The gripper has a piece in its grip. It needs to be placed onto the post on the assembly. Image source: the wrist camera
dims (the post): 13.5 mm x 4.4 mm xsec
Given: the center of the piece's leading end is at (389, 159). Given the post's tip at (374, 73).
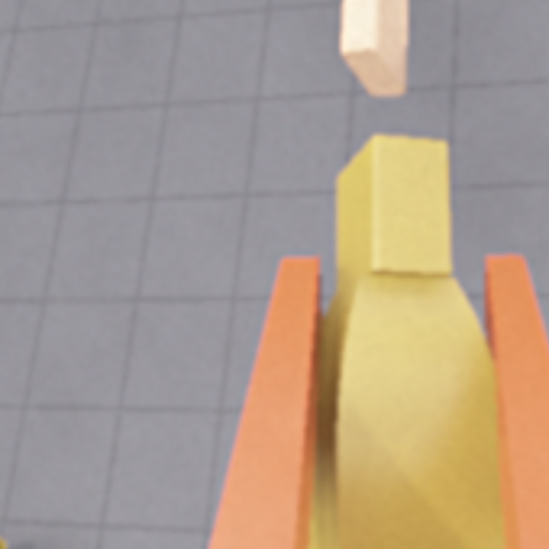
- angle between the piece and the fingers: 42 degrees
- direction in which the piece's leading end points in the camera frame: [0.00, -0.92, 0.40]
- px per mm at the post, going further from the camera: 3.4
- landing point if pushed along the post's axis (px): (392, 71)
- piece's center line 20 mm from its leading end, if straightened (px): (384, 333)
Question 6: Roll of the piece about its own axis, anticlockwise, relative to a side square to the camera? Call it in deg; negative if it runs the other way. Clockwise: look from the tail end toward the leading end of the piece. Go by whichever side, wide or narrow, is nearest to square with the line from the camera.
-16
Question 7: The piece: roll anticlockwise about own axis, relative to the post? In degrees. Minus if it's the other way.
-32
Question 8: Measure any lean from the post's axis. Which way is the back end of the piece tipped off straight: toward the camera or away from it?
The back end is tipped away from the camera.
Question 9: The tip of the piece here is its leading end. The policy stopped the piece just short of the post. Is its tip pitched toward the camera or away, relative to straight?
Its tip is pitched toward the camera.
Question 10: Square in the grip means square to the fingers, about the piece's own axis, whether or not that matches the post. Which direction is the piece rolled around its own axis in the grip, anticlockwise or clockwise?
clockwise
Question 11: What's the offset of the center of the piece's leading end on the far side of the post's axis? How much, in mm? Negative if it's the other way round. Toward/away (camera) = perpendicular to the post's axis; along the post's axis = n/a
-1
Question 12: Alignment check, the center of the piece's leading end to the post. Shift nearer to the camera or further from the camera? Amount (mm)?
1 mm further
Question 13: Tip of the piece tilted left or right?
Left
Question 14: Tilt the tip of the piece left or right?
Right
